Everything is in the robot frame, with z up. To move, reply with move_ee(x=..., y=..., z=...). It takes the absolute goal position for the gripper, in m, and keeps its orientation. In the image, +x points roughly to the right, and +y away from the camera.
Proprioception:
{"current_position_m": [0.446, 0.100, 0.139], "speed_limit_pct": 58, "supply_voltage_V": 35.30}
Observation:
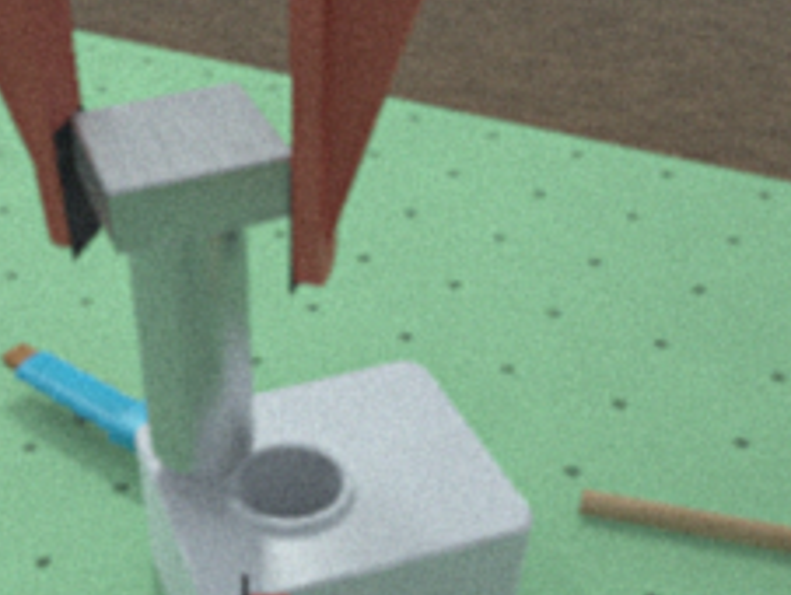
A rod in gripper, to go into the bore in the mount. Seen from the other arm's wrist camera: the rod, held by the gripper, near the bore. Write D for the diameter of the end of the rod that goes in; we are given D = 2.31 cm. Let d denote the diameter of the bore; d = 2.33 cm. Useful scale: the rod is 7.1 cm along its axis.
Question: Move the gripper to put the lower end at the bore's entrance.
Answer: move_ee(x=0.464, y=0.090, z=0.137)
